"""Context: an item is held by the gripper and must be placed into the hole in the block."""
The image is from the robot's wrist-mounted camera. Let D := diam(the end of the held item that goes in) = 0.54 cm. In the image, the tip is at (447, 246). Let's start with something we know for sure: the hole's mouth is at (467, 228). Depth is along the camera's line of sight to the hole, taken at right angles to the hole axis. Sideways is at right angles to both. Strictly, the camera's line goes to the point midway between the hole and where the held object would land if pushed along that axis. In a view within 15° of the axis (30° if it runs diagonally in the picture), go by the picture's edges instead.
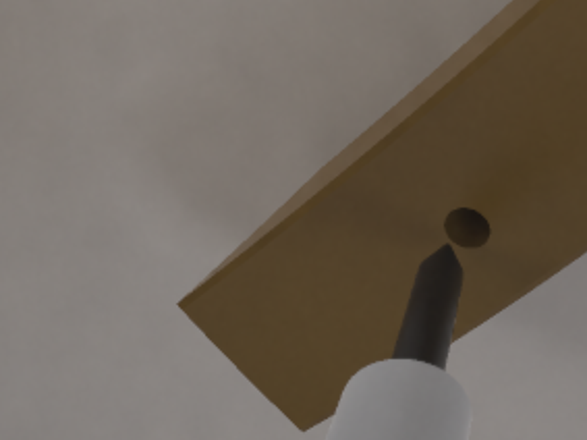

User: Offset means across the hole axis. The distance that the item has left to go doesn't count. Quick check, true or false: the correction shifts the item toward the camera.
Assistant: True
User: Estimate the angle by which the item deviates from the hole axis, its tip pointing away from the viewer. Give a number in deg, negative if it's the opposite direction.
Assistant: 10.7
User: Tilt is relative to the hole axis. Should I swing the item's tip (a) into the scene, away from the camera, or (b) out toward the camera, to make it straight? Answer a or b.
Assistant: b
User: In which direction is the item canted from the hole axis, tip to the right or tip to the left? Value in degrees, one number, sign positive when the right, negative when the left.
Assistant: -8.6
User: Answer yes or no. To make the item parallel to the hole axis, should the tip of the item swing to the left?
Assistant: No
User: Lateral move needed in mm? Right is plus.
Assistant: 0.8 mm
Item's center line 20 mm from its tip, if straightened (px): (388, 333)
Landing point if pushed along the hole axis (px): (451, 240)
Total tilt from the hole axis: 13.7 degrees
